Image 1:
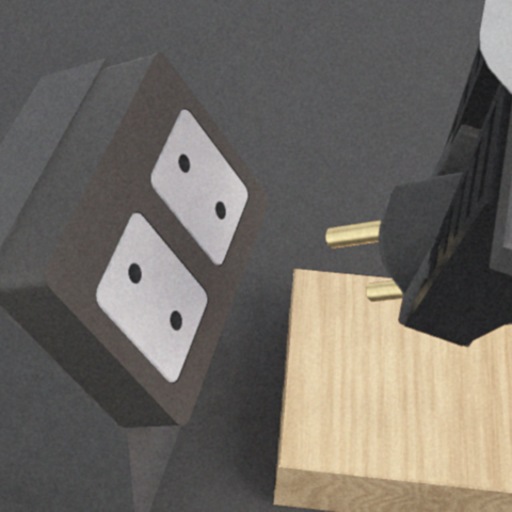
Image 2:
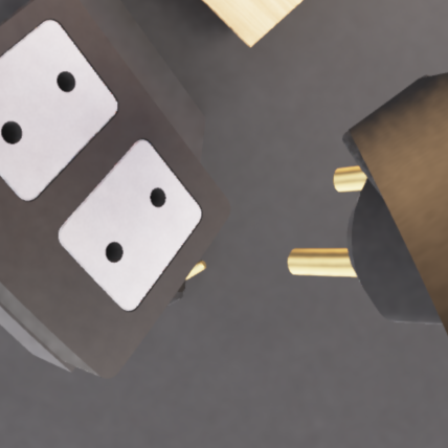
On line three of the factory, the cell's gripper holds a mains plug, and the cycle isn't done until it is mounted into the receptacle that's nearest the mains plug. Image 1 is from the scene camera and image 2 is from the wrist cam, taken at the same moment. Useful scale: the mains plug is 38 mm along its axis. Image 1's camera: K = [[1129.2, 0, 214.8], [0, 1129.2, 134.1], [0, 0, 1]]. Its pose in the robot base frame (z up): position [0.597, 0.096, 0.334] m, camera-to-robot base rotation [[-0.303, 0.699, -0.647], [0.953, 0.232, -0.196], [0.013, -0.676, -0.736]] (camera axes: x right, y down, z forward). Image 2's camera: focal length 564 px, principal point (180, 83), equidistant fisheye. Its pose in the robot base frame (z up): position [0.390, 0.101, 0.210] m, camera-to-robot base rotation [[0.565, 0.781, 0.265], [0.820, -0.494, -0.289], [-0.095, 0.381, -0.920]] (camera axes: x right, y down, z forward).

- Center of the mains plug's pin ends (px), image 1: (349, 266)
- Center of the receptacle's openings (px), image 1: (155, 297)
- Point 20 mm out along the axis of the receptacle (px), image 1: (220, 289)
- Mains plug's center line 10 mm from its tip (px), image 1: (389, 260)
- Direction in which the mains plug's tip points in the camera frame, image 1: [-0.79, 0.18, 0.58]
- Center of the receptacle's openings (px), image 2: (136, 224)
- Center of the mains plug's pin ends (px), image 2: (317, 218)
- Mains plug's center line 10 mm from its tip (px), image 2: (366, 216)
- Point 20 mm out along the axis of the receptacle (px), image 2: (189, 223)
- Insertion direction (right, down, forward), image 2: [-0.63, 0.20, 0.75]
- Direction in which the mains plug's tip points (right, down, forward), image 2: [-0.63, 0.19, 0.75]
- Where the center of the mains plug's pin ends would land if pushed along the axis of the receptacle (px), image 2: (131, 225)
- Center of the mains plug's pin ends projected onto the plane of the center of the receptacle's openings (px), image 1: (154, 291)
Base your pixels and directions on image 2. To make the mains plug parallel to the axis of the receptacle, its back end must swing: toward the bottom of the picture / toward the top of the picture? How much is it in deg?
1 degree up
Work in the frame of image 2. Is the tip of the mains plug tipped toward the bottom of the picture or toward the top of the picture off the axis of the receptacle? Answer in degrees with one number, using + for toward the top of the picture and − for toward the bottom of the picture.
1
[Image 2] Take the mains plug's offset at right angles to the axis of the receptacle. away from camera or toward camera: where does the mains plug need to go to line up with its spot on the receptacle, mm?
away from camera, 1.6 mm
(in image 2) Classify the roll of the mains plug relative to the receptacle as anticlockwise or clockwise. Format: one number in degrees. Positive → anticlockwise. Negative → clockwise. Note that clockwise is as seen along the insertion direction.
0
